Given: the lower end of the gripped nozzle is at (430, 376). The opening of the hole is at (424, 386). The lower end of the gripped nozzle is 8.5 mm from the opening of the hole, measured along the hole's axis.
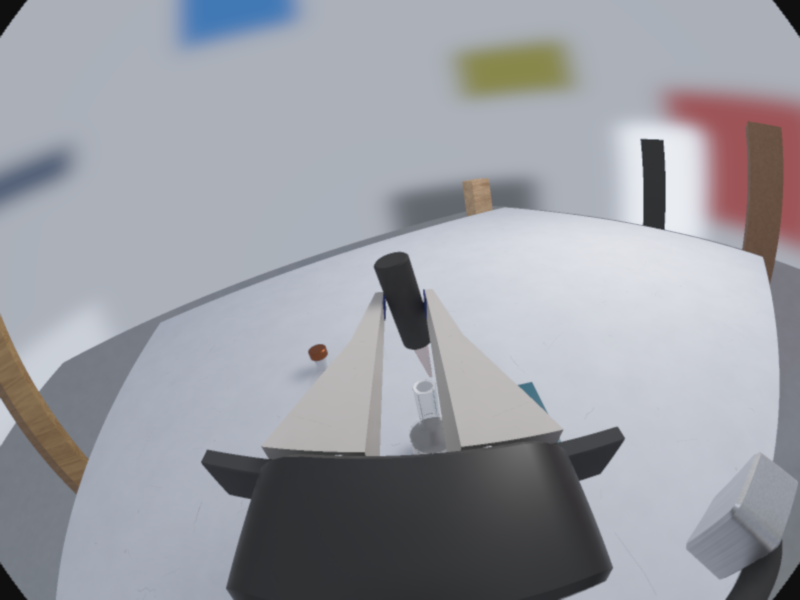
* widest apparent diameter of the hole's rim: 16 px
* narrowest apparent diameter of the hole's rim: 11 px
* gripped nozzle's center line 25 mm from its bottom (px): (422, 352)
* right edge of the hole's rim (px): (432, 385)
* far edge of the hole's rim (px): (423, 381)
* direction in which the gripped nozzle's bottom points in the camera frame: [0.29, 0.81, 0.51]
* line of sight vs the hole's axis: 49°
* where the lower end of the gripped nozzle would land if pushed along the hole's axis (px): (432, 385)
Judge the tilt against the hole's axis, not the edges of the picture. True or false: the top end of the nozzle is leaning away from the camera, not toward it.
False
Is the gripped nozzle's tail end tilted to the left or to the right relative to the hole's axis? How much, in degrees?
left, 7°
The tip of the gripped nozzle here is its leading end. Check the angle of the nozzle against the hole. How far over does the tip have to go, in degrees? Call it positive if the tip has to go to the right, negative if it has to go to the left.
-7°
